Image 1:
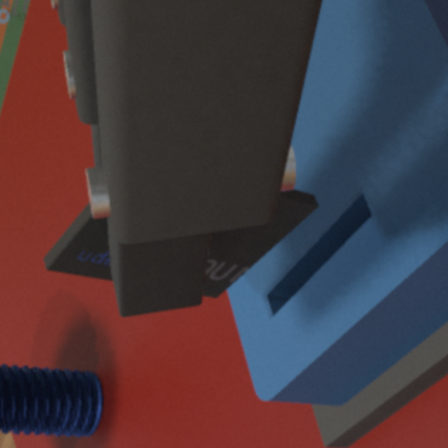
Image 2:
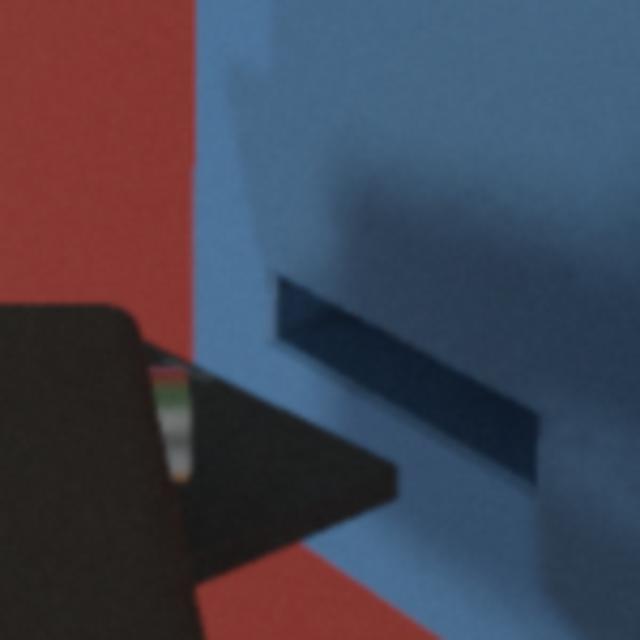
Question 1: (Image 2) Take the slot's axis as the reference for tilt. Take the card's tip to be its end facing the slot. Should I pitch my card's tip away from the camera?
No.
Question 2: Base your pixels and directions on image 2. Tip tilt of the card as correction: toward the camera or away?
As correction, the tip should be tilted 5° toward the camera.
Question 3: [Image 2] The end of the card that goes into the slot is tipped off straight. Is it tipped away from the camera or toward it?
away
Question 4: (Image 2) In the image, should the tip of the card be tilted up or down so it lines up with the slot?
down
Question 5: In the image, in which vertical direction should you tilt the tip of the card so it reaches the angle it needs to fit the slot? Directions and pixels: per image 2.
Down
